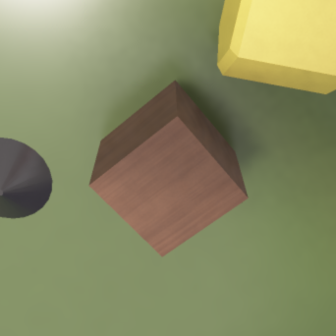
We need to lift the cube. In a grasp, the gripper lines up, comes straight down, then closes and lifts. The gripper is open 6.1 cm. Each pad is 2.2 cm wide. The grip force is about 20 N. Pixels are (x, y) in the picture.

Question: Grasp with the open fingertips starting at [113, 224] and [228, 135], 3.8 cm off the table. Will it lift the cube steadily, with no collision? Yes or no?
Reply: Yes
